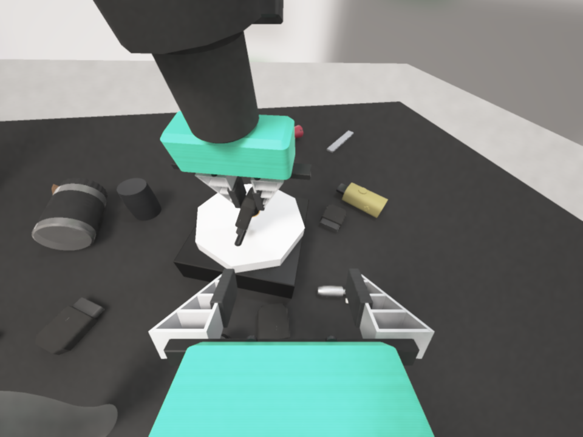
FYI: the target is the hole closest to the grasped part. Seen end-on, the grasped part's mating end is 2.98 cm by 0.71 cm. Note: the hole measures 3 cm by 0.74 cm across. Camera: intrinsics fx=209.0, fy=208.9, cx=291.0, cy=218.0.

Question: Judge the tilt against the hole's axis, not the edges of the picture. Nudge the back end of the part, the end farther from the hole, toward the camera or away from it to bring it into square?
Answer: Toward the camera
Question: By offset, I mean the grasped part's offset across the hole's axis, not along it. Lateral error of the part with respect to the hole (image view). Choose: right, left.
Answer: Right
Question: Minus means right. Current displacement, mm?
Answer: -2.3 mm
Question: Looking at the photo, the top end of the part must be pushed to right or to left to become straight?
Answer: left
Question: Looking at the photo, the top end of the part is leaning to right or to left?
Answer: right
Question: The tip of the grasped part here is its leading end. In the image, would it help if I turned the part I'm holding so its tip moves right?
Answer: Yes
